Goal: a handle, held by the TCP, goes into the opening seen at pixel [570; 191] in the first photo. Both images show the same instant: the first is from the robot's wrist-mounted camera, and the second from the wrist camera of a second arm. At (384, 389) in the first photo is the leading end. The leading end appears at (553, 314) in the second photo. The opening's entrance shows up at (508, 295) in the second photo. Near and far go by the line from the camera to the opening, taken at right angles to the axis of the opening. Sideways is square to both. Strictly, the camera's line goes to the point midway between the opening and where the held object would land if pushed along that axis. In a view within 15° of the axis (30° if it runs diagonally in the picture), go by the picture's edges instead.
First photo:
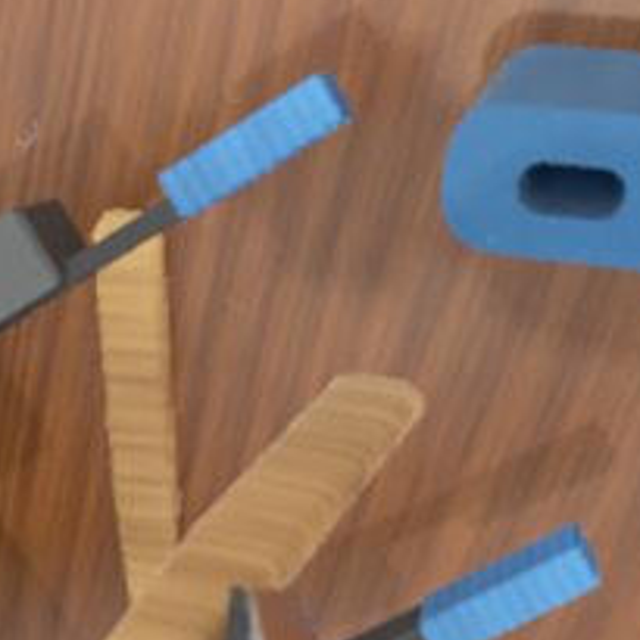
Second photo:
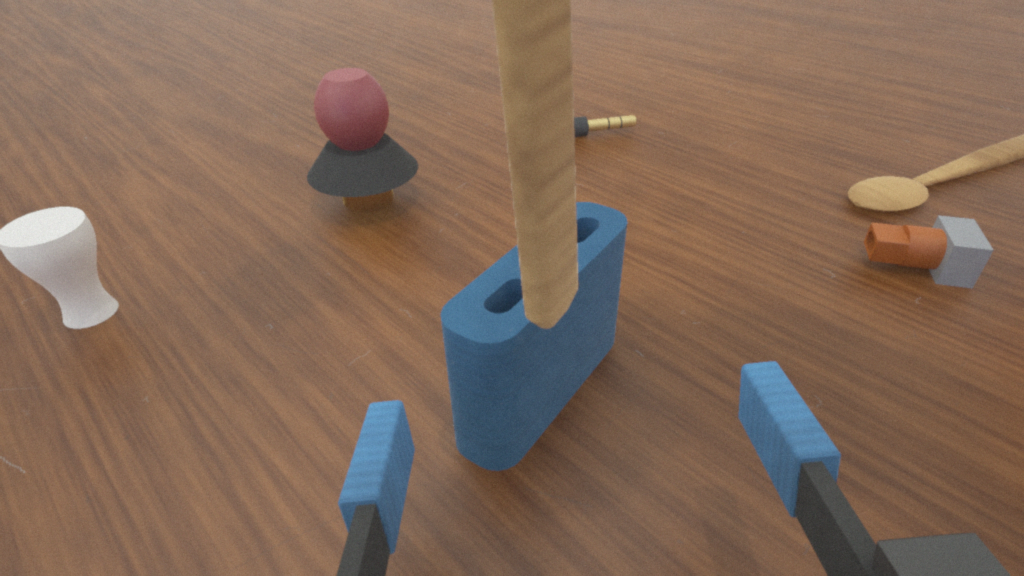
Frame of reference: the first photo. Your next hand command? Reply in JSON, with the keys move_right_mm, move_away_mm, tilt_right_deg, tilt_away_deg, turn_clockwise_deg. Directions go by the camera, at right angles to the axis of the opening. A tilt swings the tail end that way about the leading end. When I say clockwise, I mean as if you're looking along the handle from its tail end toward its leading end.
{"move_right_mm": 11.8, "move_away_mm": -31.1, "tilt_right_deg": 5, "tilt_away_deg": 0, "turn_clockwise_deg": 0}
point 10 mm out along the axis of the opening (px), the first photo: (563, 209)
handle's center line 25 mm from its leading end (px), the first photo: (332, 449)
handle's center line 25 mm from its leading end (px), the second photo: (546, 205)
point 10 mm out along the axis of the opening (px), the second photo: (507, 263)
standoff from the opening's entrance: 20 mm
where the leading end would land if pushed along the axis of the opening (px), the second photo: (551, 387)
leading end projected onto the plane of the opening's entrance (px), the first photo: (409, 343)

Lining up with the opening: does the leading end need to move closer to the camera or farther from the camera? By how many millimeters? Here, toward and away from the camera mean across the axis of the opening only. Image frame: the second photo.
32 mm farther

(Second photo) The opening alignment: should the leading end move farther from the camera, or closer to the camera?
farther

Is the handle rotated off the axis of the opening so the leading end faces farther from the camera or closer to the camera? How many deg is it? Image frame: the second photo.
3.1 deg farther

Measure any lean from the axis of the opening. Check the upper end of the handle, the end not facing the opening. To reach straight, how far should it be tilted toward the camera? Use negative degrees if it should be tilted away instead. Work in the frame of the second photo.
-3.1°
